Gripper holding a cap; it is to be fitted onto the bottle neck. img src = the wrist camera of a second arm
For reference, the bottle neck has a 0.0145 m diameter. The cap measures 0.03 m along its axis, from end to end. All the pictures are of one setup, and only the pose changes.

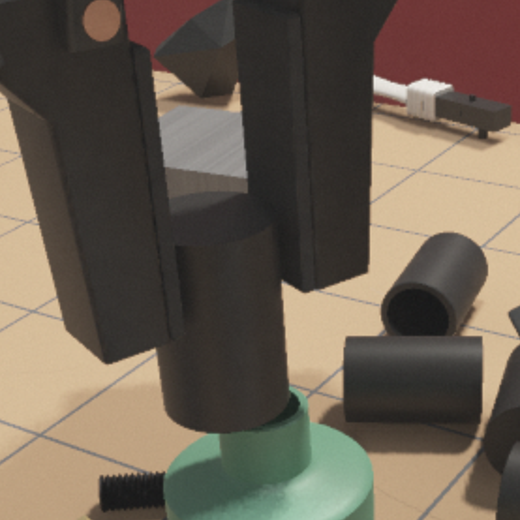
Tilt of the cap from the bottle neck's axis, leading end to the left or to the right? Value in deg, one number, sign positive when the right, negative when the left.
0
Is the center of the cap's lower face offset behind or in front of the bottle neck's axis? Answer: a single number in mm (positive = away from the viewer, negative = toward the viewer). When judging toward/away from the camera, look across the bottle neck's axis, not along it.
-0.5
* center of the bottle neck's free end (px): [262, 405]

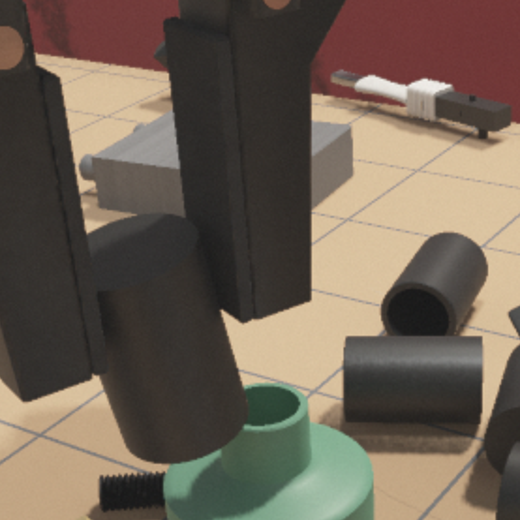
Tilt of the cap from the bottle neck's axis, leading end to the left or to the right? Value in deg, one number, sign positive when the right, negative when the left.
+9
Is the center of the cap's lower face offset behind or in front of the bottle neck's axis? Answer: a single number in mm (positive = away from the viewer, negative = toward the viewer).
-5.6
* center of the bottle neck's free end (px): [262, 405]

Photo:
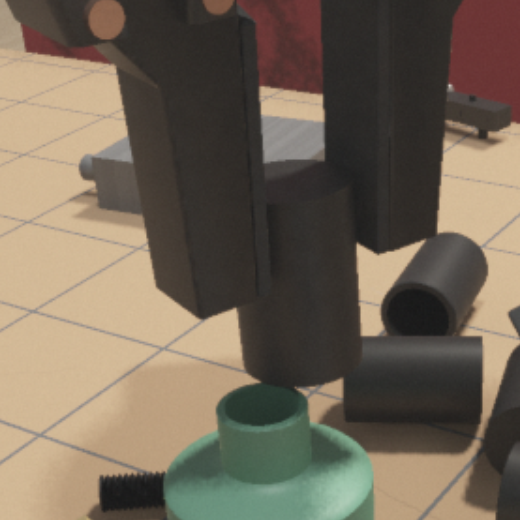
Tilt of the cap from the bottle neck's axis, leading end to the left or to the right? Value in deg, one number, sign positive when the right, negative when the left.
+1
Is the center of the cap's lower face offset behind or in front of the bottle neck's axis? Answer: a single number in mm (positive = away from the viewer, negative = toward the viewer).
+10.5
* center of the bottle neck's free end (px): [262, 405]

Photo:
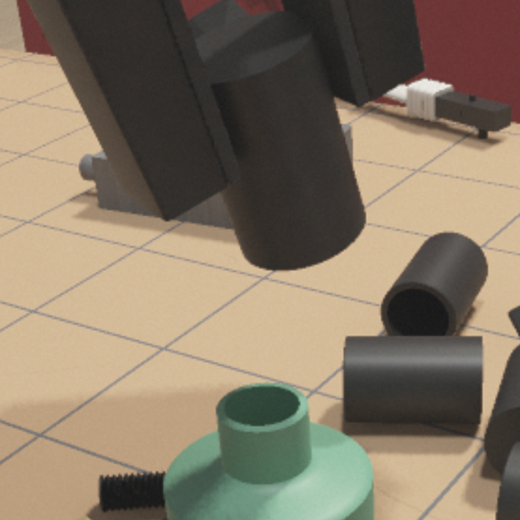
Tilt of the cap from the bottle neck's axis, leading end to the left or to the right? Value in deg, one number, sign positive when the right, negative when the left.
+13
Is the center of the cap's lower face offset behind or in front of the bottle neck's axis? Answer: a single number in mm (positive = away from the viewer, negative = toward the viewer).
+8.1
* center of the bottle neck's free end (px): [262, 405]

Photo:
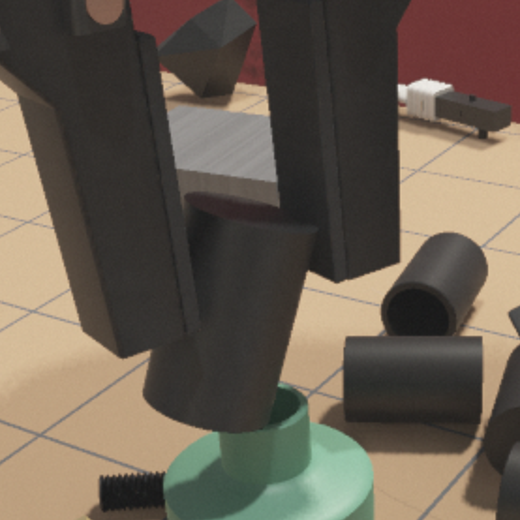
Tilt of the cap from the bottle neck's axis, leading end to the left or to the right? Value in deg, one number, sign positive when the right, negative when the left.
-18
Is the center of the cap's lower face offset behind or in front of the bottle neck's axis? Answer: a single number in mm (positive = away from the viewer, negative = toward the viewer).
-4.6
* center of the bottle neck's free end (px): [262, 405]

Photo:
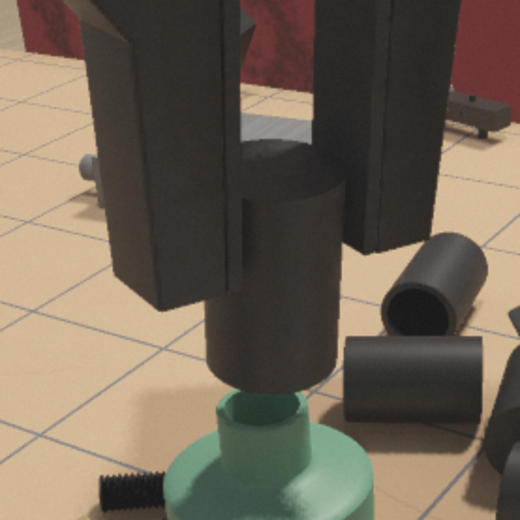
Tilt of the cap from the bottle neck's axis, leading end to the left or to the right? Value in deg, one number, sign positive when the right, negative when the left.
-4
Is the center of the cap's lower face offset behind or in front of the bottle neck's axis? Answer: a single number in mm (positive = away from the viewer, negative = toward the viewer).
-3.9
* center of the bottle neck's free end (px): [262, 405]

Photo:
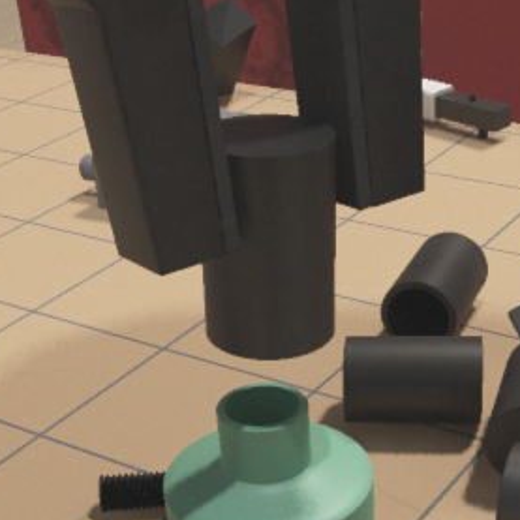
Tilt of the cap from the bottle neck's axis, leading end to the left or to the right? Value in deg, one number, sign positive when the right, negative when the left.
-3
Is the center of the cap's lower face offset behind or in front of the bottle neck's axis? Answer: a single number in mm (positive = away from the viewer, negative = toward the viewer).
+1.3
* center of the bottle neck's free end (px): [262, 405]

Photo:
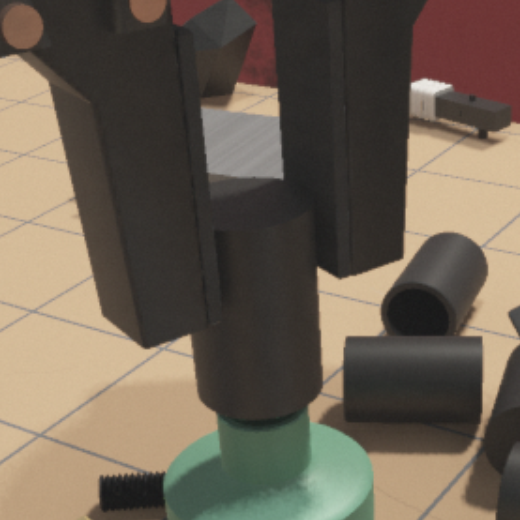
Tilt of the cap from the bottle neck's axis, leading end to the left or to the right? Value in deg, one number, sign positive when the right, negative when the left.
0
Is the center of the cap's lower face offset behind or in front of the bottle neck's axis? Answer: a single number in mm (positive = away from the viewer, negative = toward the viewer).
0.0
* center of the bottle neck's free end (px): [262, 405]
